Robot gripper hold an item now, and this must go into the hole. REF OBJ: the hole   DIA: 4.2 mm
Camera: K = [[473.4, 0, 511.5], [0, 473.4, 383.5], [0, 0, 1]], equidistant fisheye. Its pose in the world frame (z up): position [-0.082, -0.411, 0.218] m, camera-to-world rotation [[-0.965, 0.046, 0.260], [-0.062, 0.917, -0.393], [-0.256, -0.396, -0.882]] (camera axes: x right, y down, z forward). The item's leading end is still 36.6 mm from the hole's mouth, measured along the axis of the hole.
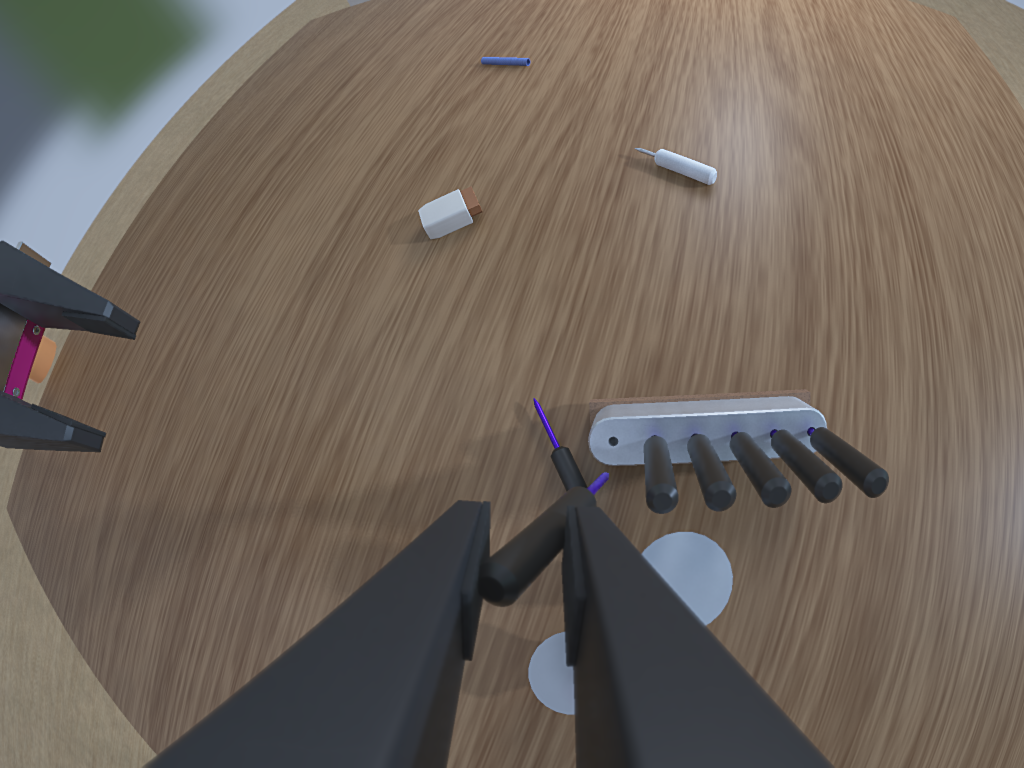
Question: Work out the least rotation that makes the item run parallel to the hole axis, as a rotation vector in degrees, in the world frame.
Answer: [-5, -9, 6]
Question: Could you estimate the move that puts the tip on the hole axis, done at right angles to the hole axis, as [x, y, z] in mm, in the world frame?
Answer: [-0.1, -0.6, 0.4]
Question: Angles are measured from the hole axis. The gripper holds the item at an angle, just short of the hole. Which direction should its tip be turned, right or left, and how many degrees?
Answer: Left, 12 degrees
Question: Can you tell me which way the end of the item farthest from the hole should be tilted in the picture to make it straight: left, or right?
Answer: Right
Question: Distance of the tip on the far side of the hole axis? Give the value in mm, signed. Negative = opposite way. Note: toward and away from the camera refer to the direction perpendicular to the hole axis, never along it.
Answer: 1
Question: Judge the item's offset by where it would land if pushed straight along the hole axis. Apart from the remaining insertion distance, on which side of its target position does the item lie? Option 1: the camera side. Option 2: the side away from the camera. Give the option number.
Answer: 2
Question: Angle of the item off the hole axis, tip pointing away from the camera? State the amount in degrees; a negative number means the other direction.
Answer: 3
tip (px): [608, 473]
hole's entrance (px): [613, 441]
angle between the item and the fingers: 24°
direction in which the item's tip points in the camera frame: [0.43, -0.09, 0.90]
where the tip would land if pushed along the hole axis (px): [613, 443]
